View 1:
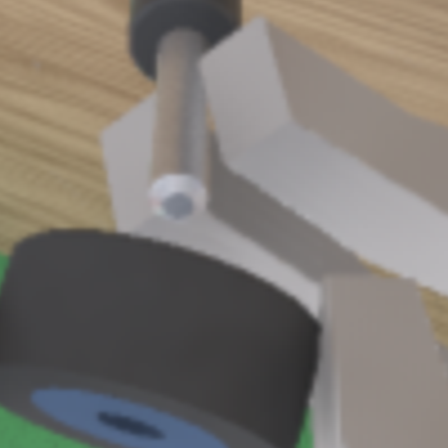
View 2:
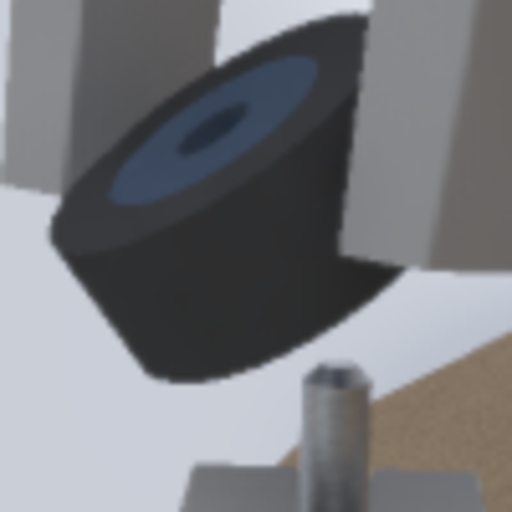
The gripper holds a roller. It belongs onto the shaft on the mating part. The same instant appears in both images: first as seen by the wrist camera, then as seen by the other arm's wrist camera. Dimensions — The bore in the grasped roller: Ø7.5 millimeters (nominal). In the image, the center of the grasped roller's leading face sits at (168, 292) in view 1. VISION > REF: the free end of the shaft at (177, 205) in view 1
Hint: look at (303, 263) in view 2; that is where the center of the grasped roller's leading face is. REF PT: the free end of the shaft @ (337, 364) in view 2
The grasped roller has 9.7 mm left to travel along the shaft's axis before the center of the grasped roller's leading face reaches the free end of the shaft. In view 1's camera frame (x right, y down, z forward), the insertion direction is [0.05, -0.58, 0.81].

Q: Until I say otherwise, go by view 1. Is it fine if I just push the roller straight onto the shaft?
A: Not yet. Tilt the roller's back end 13 degrees right and 34 degrees toward the camera, pivoting on its leading end. Shift the roller 0.5 mm right and 4.2 mm toward the camera. Then push it straight on.
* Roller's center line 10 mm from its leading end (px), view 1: (142, 380)
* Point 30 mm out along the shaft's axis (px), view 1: (169, 394)
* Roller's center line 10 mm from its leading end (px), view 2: (243, 174)
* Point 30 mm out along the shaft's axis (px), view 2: (347, 32)
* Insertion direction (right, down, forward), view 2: [-0.02, 0.98, 0.21]
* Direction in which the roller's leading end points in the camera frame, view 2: [0.53, 0.76, 0.38]
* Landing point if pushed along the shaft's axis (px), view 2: (300, 369)
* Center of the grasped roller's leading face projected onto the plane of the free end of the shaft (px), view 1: (171, 236)
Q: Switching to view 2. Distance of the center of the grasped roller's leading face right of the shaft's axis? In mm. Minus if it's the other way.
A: -3.3
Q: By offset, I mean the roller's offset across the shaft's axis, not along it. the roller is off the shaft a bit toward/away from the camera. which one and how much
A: toward, 2.6 mm
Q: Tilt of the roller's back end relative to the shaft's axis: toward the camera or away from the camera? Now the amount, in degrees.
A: Toward, 16 degrees
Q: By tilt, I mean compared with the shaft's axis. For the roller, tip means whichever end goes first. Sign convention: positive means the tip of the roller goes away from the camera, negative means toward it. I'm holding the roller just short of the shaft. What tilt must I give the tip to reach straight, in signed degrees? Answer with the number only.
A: -16
